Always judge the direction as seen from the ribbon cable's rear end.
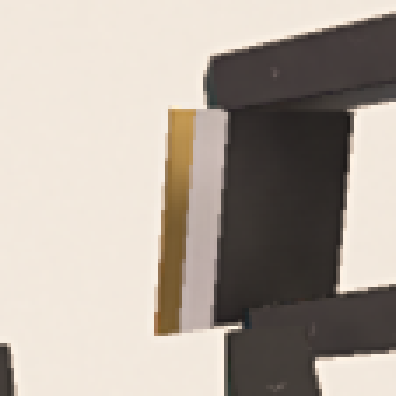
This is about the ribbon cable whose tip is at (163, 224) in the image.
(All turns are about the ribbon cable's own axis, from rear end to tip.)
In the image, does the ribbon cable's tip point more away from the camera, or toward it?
Toward

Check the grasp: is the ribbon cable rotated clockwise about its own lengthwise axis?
No
